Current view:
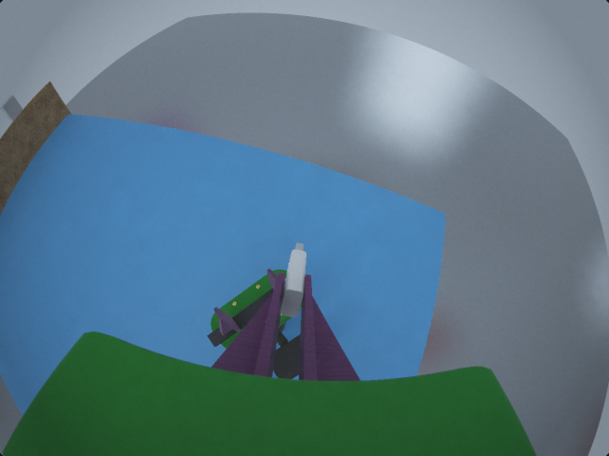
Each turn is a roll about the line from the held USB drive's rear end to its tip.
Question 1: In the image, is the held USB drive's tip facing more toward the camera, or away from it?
away
